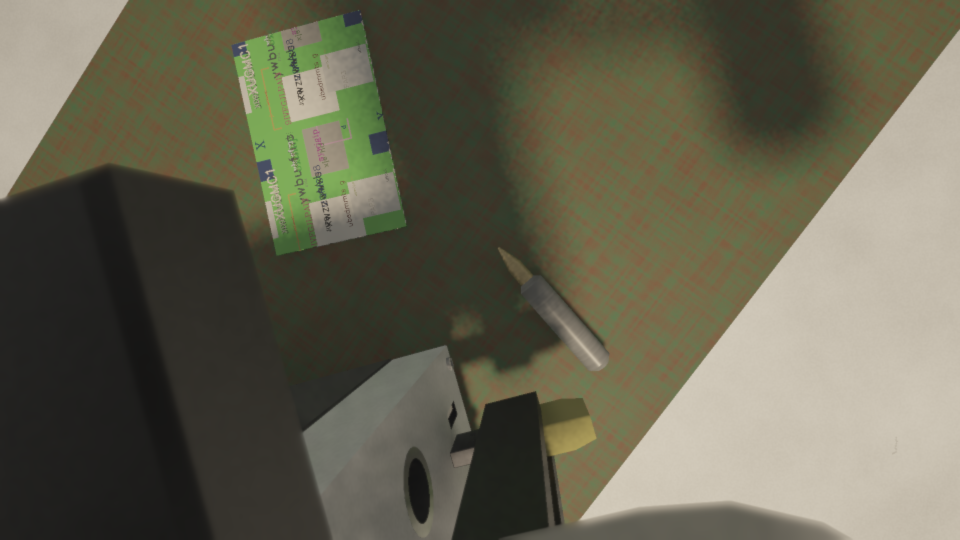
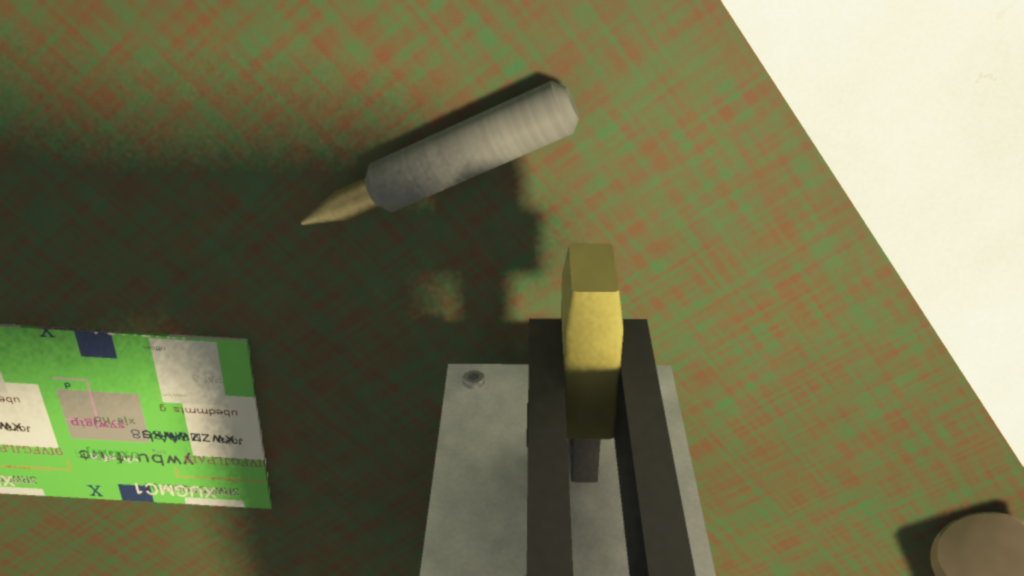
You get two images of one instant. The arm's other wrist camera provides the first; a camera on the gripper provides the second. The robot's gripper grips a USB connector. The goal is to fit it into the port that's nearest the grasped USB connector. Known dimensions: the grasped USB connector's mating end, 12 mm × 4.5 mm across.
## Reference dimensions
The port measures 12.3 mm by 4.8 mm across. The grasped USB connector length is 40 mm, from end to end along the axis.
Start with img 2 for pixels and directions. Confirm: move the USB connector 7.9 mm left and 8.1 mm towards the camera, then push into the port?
Not yet. That move goes the wrong way. Shift the USB connector 7.9 mm left and 8.1 mm away from the camera. Then push it straight in.
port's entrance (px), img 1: (452, 414)
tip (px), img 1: (455, 450)
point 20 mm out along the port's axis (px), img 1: (514, 398)
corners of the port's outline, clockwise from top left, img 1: (453, 400), (457, 414), (451, 430), (446, 414)
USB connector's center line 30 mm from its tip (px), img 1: (556, 425)
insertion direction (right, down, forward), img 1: [-0.96, 0.27, 0.08]
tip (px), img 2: (582, 457)
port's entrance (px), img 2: (539, 424)
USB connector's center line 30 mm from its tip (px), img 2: (590, 318)
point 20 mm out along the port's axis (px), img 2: (541, 337)
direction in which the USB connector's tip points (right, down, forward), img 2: [0.01, 0.83, 0.55]
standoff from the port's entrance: 0.2 mm
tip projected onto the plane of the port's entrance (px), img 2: (582, 458)
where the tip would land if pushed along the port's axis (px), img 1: (454, 450)
